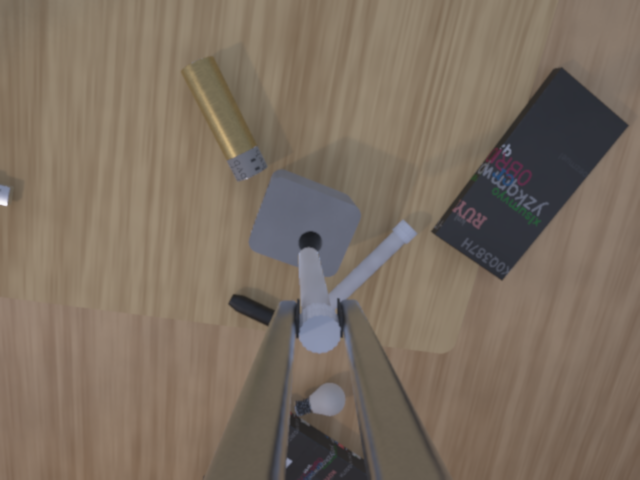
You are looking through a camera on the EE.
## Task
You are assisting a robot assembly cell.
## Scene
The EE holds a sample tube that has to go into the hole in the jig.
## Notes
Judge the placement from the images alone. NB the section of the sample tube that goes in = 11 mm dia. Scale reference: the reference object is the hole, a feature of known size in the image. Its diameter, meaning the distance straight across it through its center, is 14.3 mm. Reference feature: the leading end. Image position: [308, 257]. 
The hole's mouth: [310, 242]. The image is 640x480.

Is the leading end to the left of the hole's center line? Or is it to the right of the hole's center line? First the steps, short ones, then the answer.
Leading end at [308, 257], hole at [310, 242]
Gap along the axis ≈ 33.6 mm
Pushed straight in, it lands at [305, 239]
Its miss has a component of 3.9 px to the left
Scale that way ≈ 1.7 px/mm
Offset = 3.9 / 1.7 = 2.3 mm
Answer: Left

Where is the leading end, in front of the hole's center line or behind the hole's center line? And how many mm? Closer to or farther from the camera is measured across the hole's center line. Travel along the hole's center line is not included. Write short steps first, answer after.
Leading end at [308, 257], hole at [310, 242]
Gap along the axis ≈ 33.6 mm
Pushed straight in, it lands at [305, 239]
Its miss has a component of 4.3 px toward the viewer
Scale that way ≈ 1.63 px/mm
Offset = 4.3 / 1.63 = 2.6 mm
Answer: In front, 2.6 mm

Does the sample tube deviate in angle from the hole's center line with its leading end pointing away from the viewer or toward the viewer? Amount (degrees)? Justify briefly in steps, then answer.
If it were straight, the sample tube would be seen about 19° from end-on
It's seen about 18° from end-on
Its tail end leans 19 - 18 = 1° toward the viewer, so its leading end points away from the viewer
Answer: Away, 1°

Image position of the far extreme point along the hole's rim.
[312, 254]

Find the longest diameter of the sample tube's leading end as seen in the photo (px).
19 px

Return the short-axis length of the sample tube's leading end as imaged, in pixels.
18 px

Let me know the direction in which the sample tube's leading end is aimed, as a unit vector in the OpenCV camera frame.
[-0.07, -0.26, 0.96]
